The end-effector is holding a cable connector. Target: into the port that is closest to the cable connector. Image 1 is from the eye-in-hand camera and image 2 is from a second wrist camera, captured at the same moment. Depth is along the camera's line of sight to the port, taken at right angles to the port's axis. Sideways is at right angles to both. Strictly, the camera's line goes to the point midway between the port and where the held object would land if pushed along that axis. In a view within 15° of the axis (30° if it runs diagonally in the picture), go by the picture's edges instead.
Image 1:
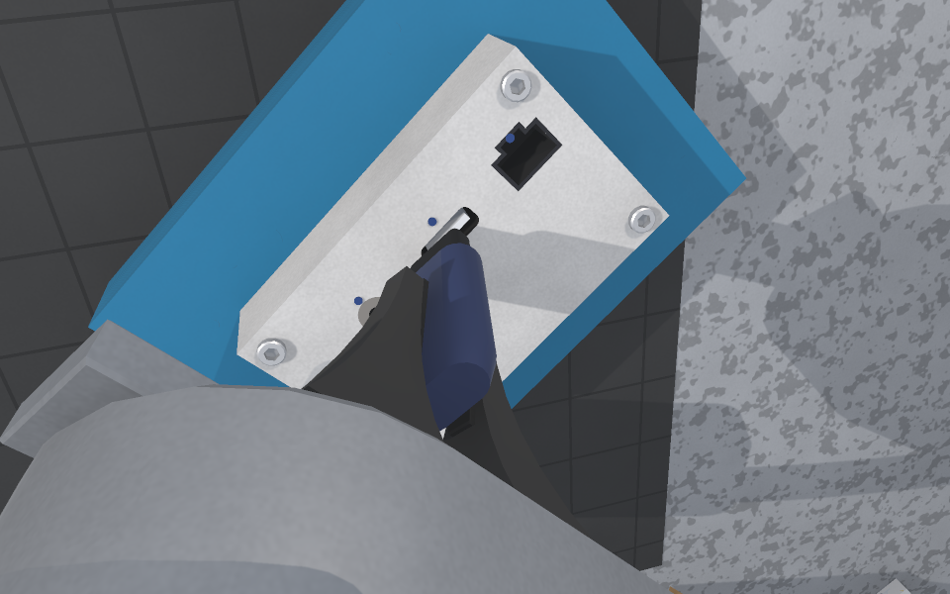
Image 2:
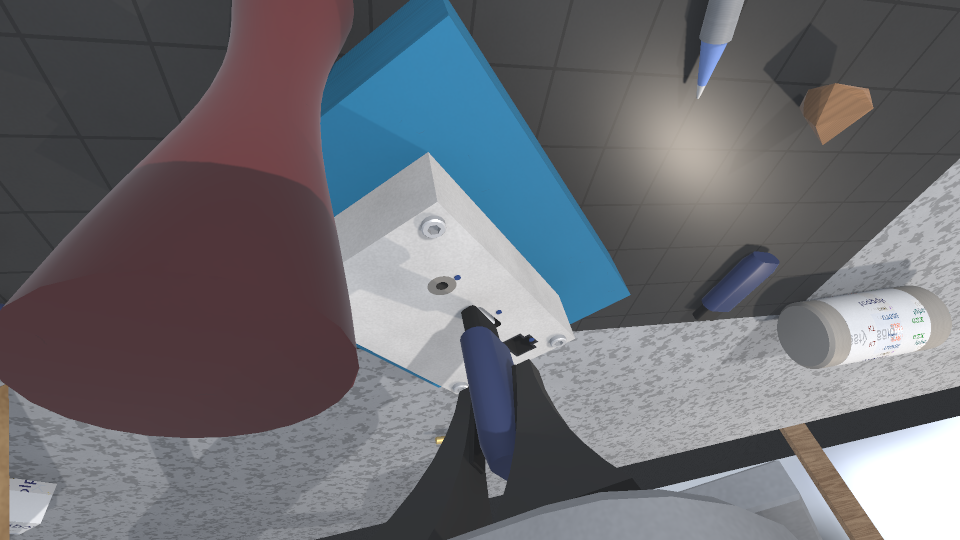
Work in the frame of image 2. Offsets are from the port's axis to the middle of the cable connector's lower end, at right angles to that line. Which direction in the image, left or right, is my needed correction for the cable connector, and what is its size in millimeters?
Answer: Right, 2 mm
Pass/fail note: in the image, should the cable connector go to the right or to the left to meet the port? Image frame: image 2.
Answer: To the right
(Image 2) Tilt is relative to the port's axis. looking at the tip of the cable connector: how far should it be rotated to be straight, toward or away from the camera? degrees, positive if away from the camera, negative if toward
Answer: -11°
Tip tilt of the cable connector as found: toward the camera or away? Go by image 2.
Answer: As found, the tip is tilted 11° away from the camera.
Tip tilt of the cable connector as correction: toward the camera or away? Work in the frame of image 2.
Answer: As correction, the tip should be tilted 11° toward the camera.
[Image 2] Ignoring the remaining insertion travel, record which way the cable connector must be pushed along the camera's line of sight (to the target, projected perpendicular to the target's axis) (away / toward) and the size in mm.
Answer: Away, 4 mm
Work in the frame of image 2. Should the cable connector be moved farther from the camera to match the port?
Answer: Yes
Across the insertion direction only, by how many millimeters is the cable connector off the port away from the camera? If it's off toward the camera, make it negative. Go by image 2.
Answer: -4 mm
